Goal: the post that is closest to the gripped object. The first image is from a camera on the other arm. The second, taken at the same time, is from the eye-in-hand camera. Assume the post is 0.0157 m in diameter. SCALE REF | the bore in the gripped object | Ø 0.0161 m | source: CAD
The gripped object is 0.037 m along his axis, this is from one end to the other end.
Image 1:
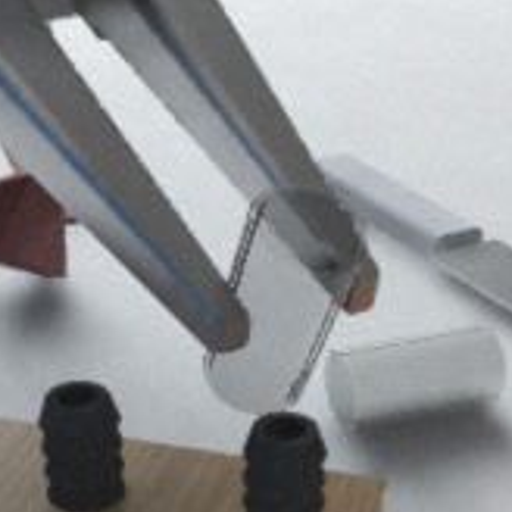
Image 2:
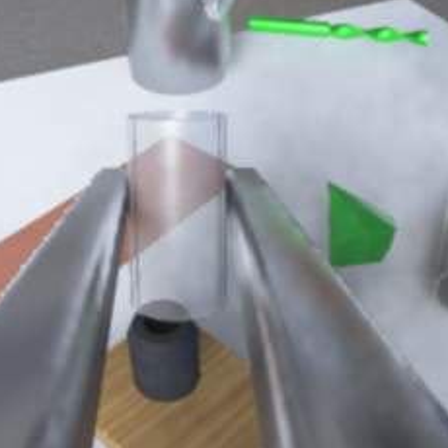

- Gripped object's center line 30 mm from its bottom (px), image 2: [177, 152]
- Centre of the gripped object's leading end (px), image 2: [178, 302]
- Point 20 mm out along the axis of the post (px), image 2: [155, 256]

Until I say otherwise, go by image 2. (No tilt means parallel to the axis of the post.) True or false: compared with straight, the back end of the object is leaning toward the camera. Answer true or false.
false

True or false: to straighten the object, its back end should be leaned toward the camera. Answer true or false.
true
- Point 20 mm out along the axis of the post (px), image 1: [286, 327]
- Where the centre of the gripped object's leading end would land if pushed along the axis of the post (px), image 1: [254, 424]
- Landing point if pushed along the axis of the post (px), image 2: [180, 335]
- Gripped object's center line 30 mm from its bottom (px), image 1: [296, 259]
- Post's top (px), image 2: [161, 320]
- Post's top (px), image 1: [285, 428]
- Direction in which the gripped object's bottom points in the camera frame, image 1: [-0.23, 0.46, 0.86]
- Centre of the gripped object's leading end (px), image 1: [254, 371]

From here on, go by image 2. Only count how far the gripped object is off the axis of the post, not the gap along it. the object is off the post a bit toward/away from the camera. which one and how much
toward, 4.2 mm

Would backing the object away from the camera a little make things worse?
No

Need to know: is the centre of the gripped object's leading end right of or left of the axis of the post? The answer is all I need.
Right

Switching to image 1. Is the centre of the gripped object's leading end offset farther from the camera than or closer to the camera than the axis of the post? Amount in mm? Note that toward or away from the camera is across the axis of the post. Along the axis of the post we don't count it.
Farther, 1.4 mm
